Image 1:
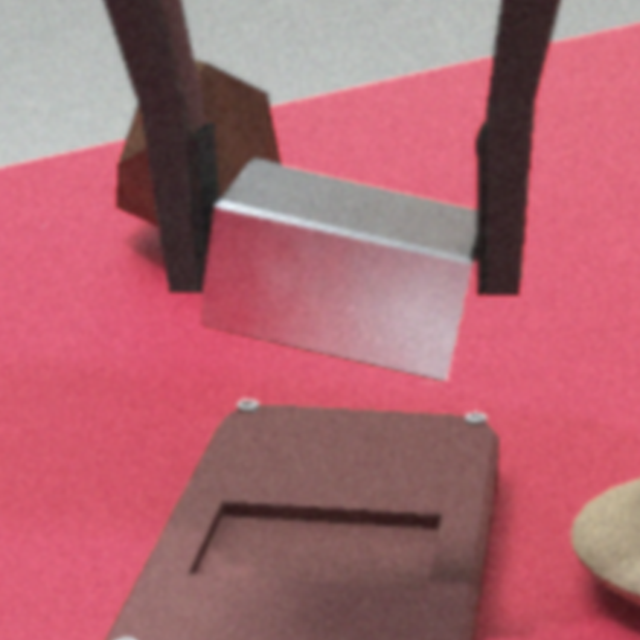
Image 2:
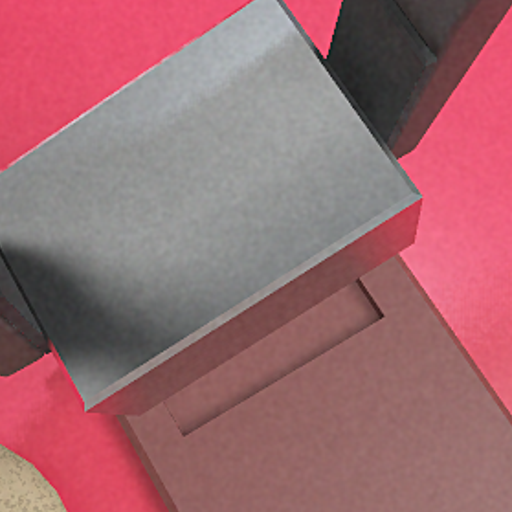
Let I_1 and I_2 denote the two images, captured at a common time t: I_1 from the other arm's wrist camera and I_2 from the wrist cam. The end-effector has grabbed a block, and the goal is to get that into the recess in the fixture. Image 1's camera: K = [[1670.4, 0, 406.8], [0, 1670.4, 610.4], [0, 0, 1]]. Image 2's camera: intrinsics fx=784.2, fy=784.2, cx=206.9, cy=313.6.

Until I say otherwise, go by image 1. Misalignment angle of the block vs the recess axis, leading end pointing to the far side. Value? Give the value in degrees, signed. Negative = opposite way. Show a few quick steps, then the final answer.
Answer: Leading end at (335, 327)
20 mm back along its center line: (356, 211)
If it were straight, that would be at (334, 209)
The difference has a component of 0.8 px to the near side
At about 1.73 px/mm, that's 0.8 / 1.73 = 0.5 mm
Its top leans asin(0.5 / 20) = 1° that way, so its leading end points to the far side
Answer: 1

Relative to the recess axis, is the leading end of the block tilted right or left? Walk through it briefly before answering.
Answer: Leading end at (335, 327)
20 mm back along its center line: (356, 211)
If it were straight, that would be at (334, 209)
The difference has a component of 22.0 px right
At about 6.2 px/mm, that's 22.0 / 6.2 = 3.5 mm
Its top leans asin(3.5 / 20) = 10° that way, so its leading end points left
Answer: Left
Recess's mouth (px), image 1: (319, 543)
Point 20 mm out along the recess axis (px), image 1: (318, 440)
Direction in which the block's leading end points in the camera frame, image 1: [-0.19, 0.85, 0.49]
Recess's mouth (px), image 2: (242, 306)
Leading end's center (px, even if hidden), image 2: (217, 240)
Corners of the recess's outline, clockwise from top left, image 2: (103, 297), (296, 185), (385, 316), (183, 436)
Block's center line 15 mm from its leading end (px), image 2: (191, 208)
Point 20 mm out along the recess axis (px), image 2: (240, 274)
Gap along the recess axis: 40.6 mm
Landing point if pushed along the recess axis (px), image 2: (228, 316)
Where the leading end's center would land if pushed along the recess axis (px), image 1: (336, 543)

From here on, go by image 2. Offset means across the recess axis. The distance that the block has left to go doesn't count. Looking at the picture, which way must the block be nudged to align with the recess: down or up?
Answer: Up

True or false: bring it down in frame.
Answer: False
